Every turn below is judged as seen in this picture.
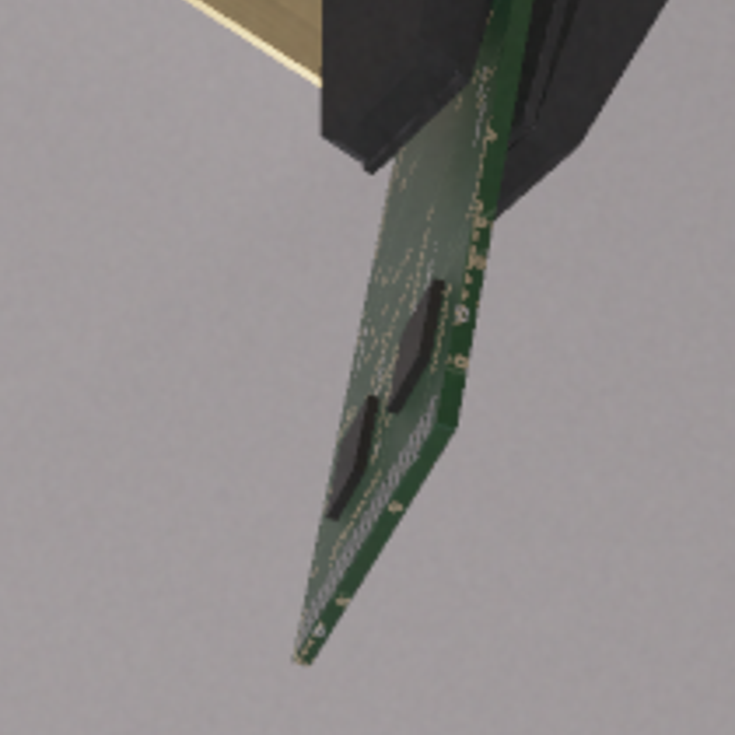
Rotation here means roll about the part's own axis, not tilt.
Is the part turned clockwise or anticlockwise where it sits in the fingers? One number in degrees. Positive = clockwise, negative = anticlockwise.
-16
